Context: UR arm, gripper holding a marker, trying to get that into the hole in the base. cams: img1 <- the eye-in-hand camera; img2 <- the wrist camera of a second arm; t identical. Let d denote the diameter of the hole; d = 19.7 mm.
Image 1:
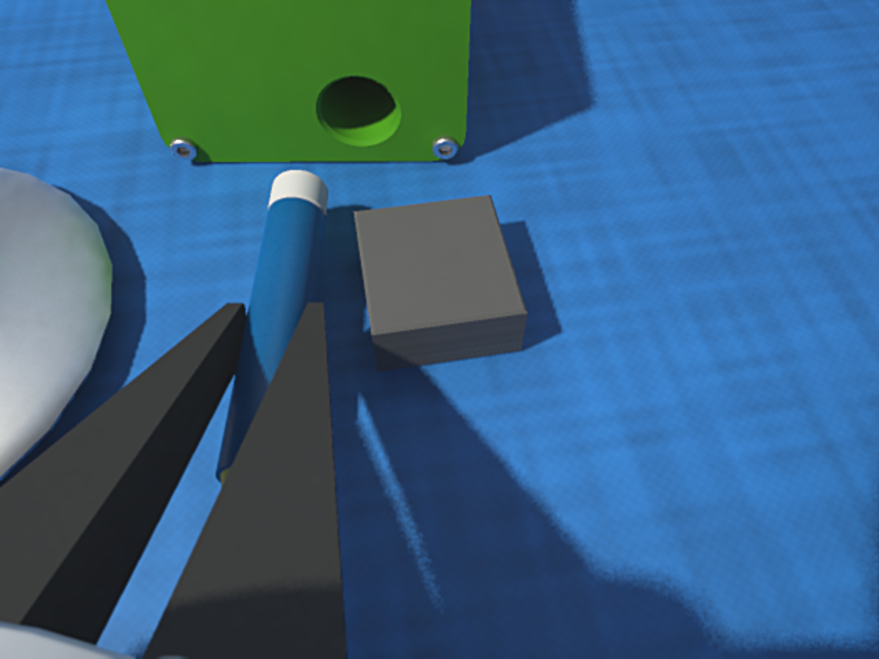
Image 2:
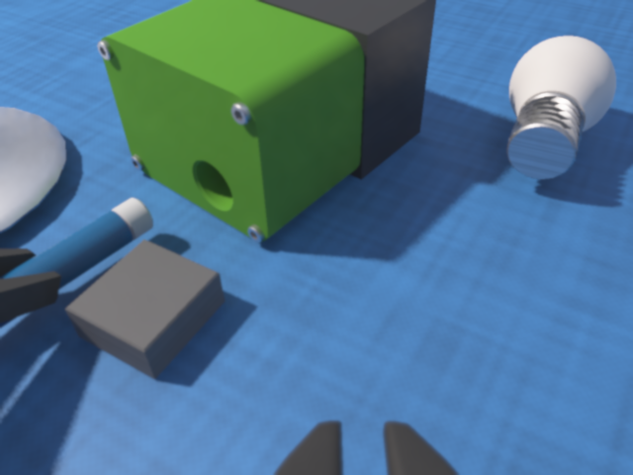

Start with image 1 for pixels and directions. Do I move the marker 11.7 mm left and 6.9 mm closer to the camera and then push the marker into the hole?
Not yet. That move goes the wrong way. Move the marker 11.7 mm right and 6.9 mm closer to the camera. Then slide it straight in.
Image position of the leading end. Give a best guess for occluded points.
[301, 188]
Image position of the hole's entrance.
[358, 112]
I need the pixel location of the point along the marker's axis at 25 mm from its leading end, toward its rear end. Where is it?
[288, 266]
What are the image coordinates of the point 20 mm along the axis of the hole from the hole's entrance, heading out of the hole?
[353, 165]
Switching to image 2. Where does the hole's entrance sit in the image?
[212, 186]
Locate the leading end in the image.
[143, 212]
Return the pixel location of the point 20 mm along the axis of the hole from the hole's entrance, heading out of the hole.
[171, 213]
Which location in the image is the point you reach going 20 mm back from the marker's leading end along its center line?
[97, 241]
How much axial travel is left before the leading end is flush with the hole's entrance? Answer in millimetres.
23.5 mm
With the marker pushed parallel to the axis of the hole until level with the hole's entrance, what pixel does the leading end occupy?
[191, 181]
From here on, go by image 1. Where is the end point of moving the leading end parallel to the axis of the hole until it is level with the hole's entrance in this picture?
[310, 125]
